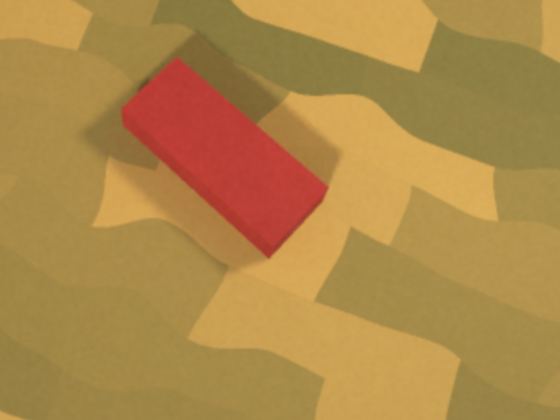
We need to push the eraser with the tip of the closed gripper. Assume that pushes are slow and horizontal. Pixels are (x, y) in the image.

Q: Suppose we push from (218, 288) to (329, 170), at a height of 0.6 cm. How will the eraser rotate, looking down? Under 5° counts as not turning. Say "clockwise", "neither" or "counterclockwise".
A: counterclockwise
